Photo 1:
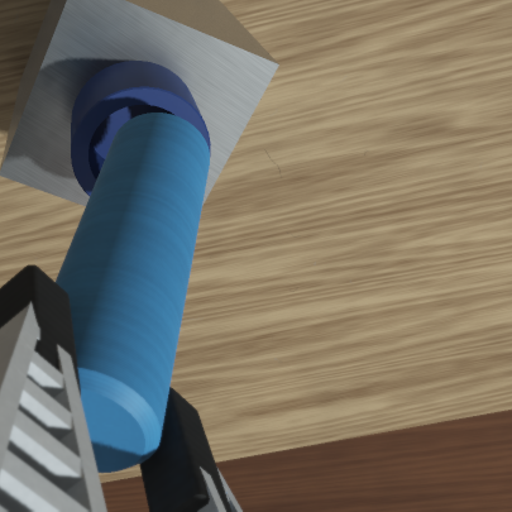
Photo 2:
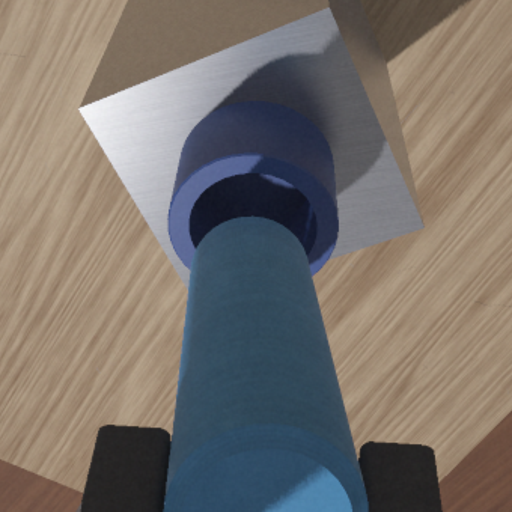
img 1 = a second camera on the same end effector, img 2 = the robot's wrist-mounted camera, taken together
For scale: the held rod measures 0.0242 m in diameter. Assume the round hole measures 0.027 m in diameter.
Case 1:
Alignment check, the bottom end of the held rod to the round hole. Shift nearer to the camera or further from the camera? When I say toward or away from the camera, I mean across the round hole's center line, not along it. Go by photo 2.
nearer
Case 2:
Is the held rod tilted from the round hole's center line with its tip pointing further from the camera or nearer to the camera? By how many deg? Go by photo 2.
further, 17°
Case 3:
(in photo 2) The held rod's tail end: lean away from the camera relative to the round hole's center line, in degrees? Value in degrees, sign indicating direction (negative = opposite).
-17
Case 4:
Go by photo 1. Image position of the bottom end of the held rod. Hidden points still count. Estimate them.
(161, 152)
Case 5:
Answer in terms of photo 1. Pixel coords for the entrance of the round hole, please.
(140, 154)
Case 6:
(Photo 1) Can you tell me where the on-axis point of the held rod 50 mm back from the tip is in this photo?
(121, 288)
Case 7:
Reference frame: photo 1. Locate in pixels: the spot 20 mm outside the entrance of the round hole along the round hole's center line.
(148, 188)
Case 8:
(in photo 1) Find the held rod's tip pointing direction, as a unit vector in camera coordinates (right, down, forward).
[0.24, -0.56, 0.79]
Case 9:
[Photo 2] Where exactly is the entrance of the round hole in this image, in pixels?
(252, 228)
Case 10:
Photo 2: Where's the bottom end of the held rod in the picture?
(249, 269)
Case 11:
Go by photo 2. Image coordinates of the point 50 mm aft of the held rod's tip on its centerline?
(257, 389)
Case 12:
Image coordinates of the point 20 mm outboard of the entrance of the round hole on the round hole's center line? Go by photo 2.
(249, 288)
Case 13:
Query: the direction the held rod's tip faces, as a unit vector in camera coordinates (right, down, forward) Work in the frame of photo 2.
[-0.02, -0.21, 0.98]
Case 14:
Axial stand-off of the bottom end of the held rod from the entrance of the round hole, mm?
6.9 mm
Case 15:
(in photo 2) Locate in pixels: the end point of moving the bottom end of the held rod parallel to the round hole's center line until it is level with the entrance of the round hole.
(250, 249)
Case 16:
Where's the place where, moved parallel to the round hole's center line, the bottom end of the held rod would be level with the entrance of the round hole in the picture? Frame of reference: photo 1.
(158, 141)
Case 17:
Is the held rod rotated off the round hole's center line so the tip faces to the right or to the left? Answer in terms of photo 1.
right
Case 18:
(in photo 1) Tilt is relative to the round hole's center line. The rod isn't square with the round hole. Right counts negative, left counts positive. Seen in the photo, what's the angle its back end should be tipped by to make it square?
-16°
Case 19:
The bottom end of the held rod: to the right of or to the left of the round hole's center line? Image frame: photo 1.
right
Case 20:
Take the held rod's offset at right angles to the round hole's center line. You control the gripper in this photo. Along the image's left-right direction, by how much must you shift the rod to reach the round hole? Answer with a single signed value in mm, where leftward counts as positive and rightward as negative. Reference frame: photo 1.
+5.0 mm
